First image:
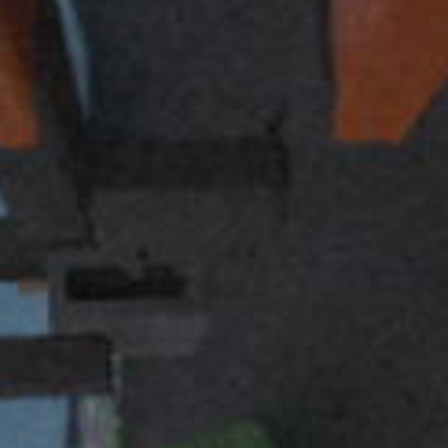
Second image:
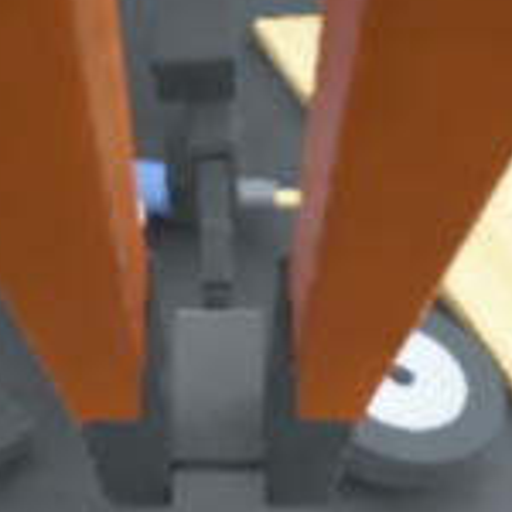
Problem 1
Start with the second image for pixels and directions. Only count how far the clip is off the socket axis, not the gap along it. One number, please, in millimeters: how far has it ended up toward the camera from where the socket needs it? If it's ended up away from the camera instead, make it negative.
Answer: -7.7 mm
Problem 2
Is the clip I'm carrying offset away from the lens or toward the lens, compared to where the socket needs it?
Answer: It's offset away from the lens.
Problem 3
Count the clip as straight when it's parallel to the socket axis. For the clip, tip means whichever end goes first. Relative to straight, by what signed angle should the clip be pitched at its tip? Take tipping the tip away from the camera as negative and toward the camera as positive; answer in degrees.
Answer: +4°
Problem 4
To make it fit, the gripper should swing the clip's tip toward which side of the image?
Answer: Left
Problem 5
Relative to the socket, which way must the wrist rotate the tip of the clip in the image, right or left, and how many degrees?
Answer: Left, 2 degrees
